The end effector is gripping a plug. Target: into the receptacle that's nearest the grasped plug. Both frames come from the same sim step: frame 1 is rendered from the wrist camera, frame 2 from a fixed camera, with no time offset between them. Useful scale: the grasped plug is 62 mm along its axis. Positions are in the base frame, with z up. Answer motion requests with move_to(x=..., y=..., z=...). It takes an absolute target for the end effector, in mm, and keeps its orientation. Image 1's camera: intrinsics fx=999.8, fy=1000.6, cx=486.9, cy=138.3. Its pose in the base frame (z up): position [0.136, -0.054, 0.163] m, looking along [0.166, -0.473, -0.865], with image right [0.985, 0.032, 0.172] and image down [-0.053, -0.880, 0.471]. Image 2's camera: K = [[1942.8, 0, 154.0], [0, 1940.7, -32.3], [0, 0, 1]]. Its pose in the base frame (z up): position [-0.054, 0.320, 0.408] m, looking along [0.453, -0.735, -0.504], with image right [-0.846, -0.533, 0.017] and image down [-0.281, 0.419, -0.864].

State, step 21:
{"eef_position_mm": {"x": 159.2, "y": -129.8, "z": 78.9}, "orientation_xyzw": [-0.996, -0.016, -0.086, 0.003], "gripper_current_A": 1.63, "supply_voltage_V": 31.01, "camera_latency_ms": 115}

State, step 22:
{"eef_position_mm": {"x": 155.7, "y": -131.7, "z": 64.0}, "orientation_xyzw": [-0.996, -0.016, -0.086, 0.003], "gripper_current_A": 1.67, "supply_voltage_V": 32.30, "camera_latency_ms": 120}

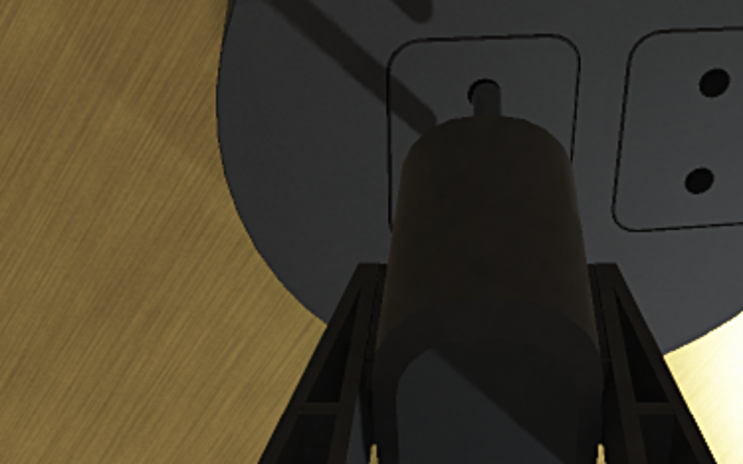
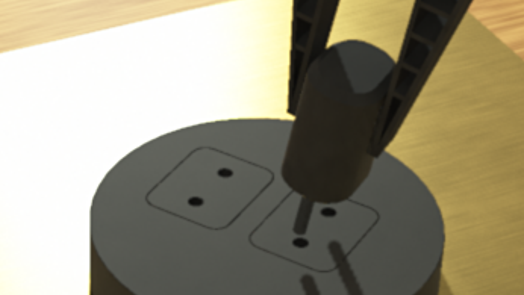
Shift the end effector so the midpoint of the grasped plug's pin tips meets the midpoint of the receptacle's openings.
move_to(x=156.2, y=-135.0, z=57.1)
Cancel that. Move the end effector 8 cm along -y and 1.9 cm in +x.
move_to(x=174.7, y=-211.7, z=64.0)
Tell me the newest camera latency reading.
120 ms
